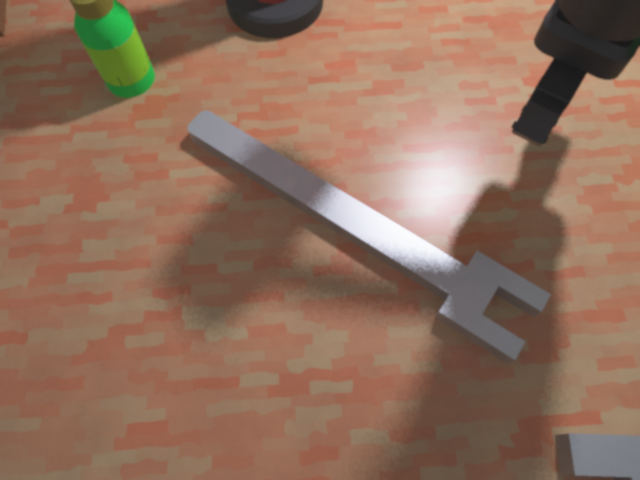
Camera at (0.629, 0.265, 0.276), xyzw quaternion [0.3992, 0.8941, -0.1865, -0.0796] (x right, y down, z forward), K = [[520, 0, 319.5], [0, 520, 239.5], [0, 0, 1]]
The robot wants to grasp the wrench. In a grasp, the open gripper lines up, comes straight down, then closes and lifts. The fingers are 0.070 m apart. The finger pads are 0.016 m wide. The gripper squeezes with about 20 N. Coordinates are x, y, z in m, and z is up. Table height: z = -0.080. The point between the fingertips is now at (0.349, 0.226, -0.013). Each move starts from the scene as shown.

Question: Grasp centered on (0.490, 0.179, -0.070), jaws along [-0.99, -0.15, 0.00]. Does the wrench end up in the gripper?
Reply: Yes

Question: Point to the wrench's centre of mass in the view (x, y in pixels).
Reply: (363, 226)

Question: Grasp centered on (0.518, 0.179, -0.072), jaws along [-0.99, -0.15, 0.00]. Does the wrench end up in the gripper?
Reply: No

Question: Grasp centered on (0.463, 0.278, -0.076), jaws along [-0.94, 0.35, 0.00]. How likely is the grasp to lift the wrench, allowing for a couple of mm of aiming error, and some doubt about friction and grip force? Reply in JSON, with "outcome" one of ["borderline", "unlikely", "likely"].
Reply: {"outcome": "unlikely"}

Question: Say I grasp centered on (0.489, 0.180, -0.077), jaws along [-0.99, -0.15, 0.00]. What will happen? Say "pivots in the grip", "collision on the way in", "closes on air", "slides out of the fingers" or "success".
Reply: success

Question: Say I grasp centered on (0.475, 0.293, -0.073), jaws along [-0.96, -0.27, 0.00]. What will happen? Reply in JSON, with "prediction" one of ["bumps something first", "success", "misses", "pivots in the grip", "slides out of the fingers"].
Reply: {"prediction": "pivots in the grip"}

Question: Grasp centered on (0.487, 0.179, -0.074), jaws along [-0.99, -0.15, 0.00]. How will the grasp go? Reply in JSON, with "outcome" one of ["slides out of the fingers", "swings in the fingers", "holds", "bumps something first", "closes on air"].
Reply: {"outcome": "holds"}

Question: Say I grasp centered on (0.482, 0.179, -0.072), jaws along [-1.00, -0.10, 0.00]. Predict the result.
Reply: It's held firmly, and lifts cleanly.

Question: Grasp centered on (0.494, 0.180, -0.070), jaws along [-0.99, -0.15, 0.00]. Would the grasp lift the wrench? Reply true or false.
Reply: true

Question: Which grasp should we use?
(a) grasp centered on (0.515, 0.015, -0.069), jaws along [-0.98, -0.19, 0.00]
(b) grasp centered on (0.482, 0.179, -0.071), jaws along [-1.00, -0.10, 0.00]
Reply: (b)
